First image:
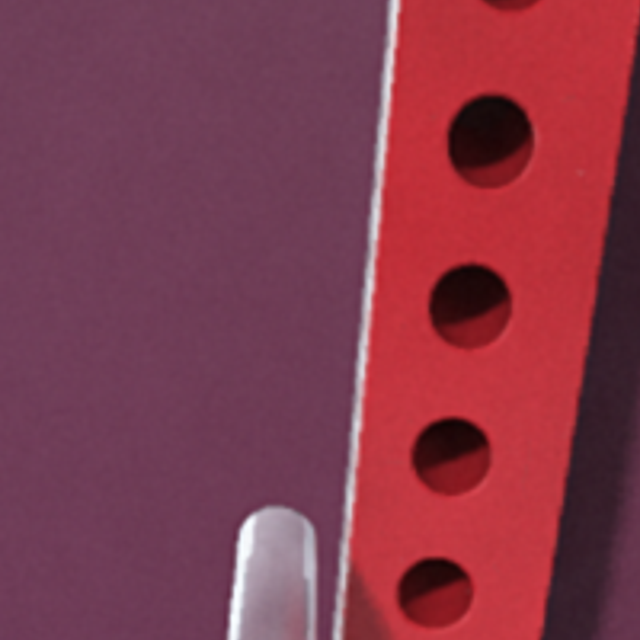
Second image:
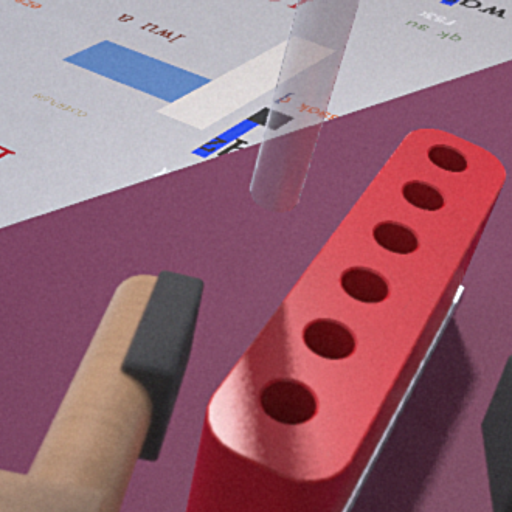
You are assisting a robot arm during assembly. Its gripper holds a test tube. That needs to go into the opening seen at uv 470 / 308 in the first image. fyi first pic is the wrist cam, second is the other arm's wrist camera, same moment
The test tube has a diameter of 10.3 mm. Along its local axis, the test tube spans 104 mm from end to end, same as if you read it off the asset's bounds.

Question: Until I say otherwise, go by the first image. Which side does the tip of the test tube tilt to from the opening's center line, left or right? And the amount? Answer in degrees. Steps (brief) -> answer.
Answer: Tip at [278, 541]
30 mm back along its center line: [272, 634]
If it were straight, that would be at [261, 634]
The difference has a component of 11.0 px right
At about 8.44 px/mm, that's 11.0 / 8.44 = 1.3 mm
Its back end leans asin(1.3 / 30) = 2° that way, so its tip points left
So: left, 2°
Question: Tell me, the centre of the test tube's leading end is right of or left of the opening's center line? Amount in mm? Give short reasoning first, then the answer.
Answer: Tip at [278, 541], opening at [470, 308]
Gap along the axis ≈ 17.6 mm
Pushed straight in, it lands at [286, 496]
Its miss has a component of 173.0 px left
Scale that way ≈ 7.3 px/mm
Offset = 173.0 / 7.3 = 23.7 mm
So: left, 23.7 mm
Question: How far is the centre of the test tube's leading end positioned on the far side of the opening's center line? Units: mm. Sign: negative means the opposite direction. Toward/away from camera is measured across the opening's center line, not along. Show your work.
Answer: The first image: tip at [278, 541], opening at [470, 308]
The second image: tip at [273, 197], opening at [396, 237]
Let g be the gap along the axis, d the offset away from the first image's camera, and s the offset to the right in the first image
s ≈ -23.7 mm
In the first image it looks 25.4 mm out along the axis: 0.24 g + 0.95 d + 0.19 s = 25.4
In the second image it looks -0.8 mm out along the axis: 0.79 g - 0.6 d - 0.07 s = -0.8
Solving: g = 17.4 mm, d = 27.1 mm
So: 27.1
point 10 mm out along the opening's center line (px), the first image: [472, 328]
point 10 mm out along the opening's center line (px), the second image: [407, 204]
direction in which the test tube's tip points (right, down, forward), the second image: [-0.31, 0.64, 0.70]
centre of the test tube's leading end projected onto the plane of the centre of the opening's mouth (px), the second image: [259, 260]
